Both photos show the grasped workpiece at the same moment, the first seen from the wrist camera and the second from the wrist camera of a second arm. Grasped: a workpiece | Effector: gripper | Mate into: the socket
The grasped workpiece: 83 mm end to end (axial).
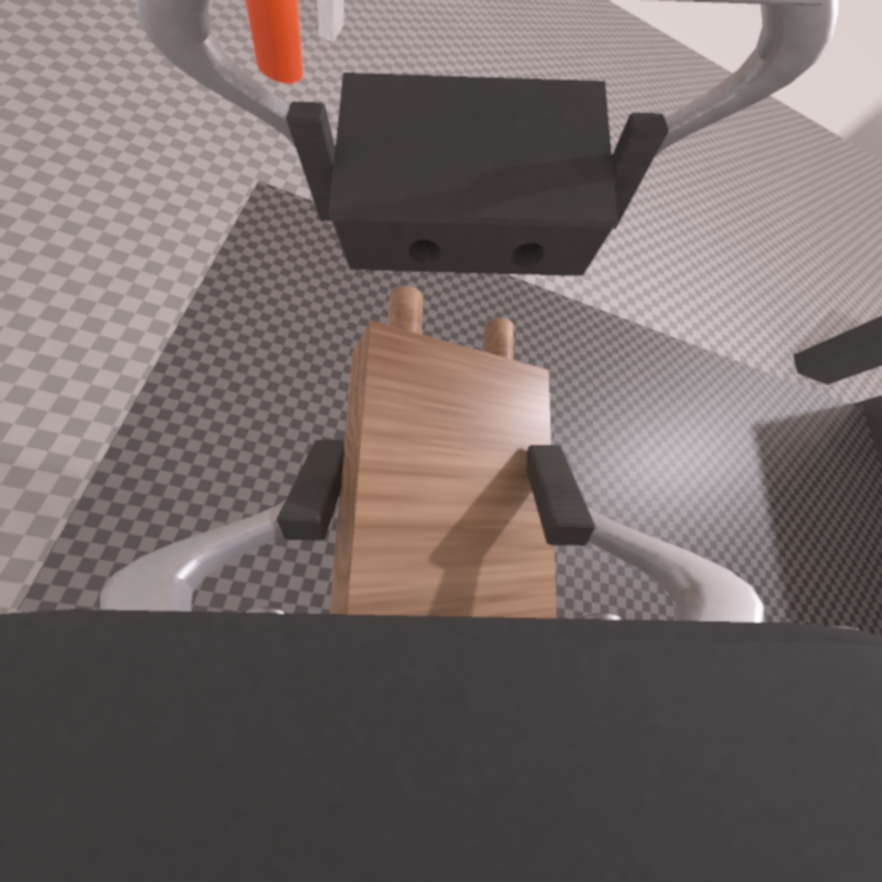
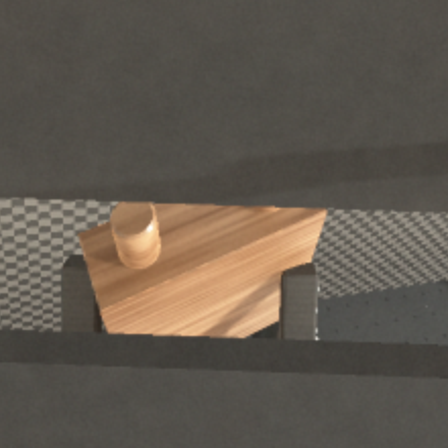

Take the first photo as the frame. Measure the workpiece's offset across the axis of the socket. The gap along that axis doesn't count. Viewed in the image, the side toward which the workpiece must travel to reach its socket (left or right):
Right

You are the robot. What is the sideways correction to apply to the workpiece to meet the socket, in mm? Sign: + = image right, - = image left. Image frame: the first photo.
+5.8 mm

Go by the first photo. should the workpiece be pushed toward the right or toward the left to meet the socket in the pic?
toward the right

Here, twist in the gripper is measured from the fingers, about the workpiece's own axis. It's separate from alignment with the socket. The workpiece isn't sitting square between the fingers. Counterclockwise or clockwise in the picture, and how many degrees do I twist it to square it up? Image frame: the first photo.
Counterclockwise, 26°

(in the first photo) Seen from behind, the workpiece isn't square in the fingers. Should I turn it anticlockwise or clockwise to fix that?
anticlockwise

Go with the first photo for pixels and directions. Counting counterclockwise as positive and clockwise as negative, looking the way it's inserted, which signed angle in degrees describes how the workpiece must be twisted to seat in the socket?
26°

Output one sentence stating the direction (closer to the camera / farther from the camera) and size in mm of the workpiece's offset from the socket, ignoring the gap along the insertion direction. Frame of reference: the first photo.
The workpiece is 1.2 mm farther from the camera.

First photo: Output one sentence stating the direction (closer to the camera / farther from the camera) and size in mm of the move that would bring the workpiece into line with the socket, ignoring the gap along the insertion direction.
Move it 1.2 mm closer to the camera.
